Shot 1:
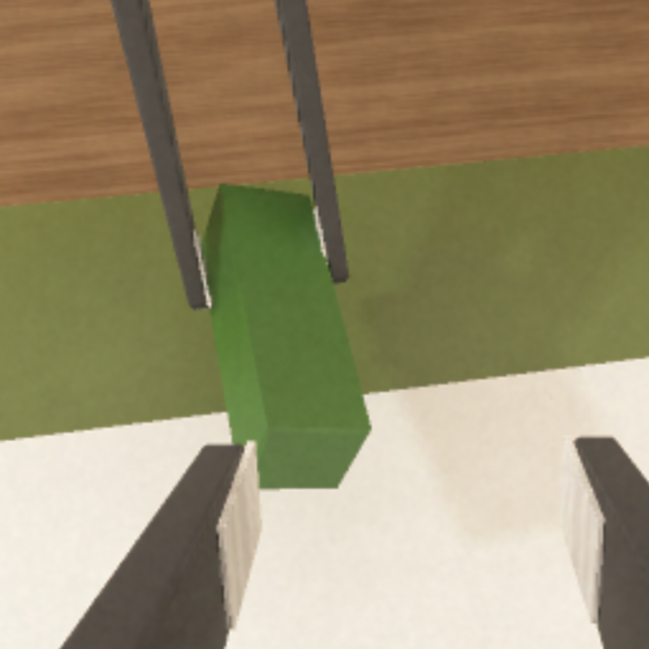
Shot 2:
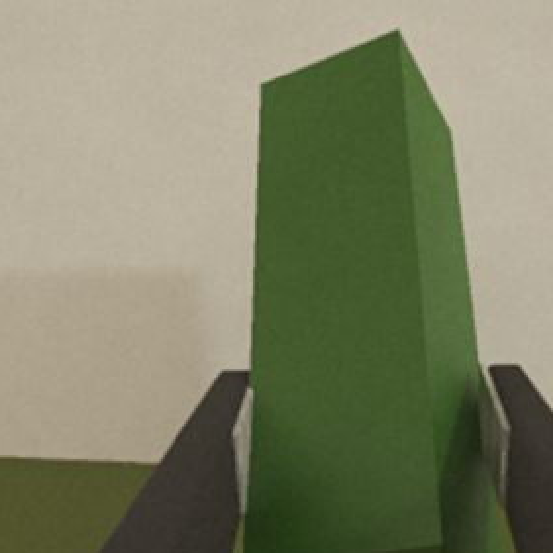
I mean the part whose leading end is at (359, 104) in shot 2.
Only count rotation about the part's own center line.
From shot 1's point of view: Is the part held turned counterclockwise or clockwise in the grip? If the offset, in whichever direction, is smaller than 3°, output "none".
Clockwise
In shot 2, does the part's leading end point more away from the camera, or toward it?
Away
